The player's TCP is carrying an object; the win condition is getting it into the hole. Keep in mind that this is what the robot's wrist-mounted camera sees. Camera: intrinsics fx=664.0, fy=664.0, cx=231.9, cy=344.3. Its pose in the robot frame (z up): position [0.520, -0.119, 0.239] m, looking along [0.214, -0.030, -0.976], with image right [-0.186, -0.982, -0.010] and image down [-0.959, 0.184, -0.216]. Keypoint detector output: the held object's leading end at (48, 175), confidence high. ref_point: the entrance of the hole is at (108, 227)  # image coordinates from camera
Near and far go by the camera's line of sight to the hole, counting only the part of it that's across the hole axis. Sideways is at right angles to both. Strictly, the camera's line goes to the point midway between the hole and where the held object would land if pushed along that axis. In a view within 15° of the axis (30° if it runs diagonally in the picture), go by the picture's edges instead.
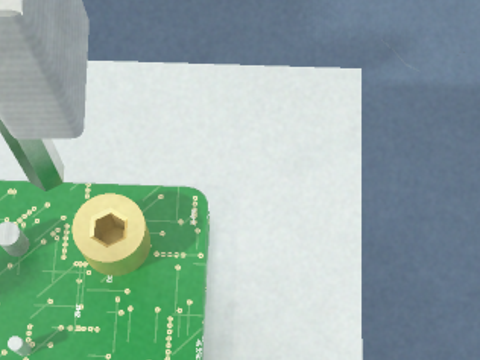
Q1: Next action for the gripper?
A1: Turn the object 3° clockwise, as seen from its rear end. Move the object 6 mm right and 5 mm towards the camera. Then push it straight in.
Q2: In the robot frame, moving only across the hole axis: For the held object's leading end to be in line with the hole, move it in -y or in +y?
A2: -y
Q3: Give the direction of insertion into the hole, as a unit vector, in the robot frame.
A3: [0.00, 0.00, -1.00]
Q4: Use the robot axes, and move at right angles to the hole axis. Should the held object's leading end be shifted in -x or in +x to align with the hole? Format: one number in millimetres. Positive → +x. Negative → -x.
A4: -3
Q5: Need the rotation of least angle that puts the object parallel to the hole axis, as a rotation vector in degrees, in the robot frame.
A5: [-1, -1, 0]
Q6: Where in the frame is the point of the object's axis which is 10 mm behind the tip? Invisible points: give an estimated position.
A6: (33, 147)
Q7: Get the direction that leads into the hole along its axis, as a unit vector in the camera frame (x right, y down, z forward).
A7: [0.01, 0.22, 0.98]
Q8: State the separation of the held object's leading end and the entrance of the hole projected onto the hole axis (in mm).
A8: 22
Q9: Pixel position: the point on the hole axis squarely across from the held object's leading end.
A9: (86, 182)
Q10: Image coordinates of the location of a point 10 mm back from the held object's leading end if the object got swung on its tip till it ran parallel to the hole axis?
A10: (31, 148)
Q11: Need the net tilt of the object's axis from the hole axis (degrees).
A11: 2
